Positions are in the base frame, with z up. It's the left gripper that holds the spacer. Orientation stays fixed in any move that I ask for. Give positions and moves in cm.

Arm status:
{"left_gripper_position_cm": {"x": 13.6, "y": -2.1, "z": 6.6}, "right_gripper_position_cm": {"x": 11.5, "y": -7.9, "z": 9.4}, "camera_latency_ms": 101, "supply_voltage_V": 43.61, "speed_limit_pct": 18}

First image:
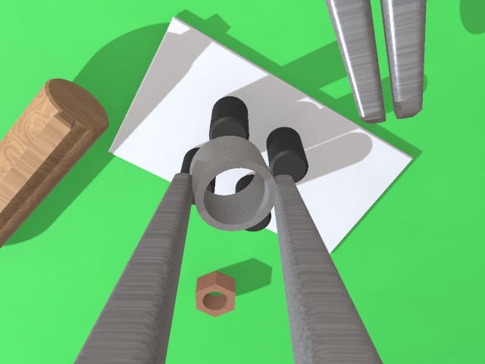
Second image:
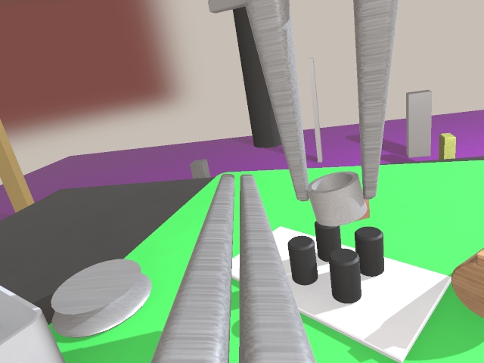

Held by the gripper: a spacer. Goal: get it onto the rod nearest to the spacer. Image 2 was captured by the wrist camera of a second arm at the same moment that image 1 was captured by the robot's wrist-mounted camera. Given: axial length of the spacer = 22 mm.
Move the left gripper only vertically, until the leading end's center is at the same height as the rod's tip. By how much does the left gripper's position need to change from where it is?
{"x": 0.0, "y": 0.0, "z": -2.8}
